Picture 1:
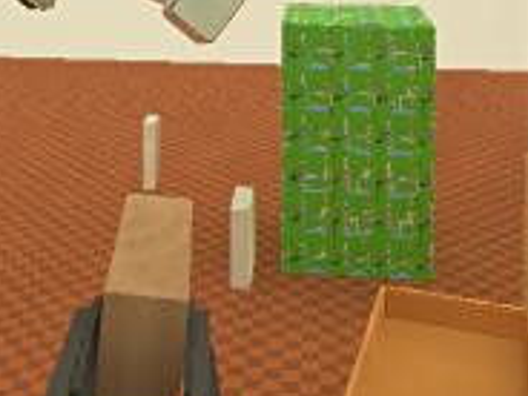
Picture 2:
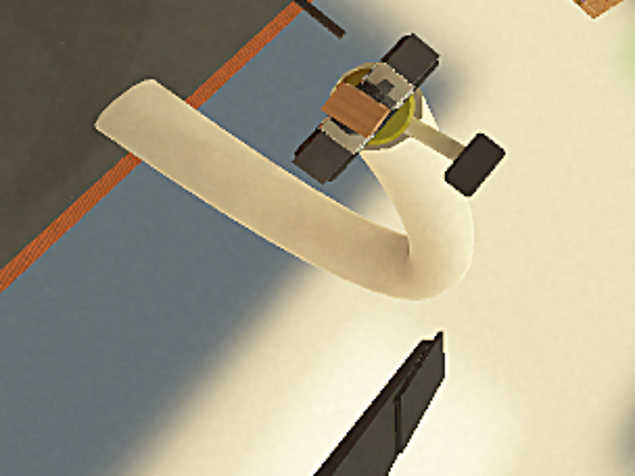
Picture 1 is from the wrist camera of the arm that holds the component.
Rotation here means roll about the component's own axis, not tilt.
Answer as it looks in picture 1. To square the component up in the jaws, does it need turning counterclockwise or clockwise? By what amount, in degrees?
counterclockwise, 6°
